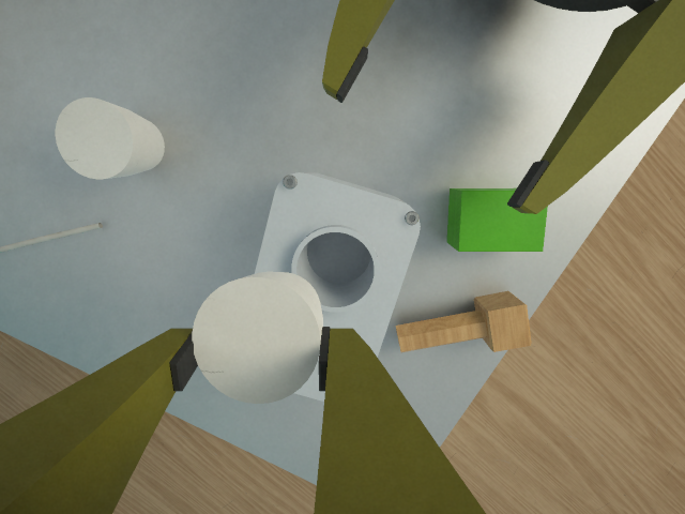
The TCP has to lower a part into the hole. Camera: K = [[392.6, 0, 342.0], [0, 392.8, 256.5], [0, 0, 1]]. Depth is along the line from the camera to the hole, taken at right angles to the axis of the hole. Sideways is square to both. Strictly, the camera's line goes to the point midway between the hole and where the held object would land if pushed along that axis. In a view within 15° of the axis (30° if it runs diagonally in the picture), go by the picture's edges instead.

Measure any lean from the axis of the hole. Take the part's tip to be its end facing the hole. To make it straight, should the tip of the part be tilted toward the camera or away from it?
The tip should be tilted 6° toward the camera.
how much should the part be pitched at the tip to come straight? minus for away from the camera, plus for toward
+6°
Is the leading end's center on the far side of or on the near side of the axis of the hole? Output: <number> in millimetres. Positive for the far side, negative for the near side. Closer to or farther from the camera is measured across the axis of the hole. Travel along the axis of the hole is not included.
13.5
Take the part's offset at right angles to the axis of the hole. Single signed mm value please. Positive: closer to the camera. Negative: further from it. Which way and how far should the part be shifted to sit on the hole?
13.5
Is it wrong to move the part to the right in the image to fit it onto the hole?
No
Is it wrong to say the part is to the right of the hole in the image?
Yes
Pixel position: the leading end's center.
(283, 309)
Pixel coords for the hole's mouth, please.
(335, 270)
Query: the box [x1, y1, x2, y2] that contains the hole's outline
[297, 232, 374, 307]
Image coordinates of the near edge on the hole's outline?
(349, 234)
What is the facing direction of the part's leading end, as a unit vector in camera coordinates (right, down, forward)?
[0.05, -0.09, 0.99]
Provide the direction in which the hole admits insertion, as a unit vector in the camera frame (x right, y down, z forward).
[0.03, -0.21, 0.98]
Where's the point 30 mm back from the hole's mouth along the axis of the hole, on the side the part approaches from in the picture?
(331, 291)
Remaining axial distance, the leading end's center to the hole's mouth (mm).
Unclear from nearly end-on: roughly 15 to 34 mm. A side view would settle it.
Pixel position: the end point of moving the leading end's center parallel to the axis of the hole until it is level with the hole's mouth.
(295, 286)
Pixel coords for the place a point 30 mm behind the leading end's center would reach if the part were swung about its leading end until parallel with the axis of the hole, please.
(265, 344)
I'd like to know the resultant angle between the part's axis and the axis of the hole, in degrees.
7°
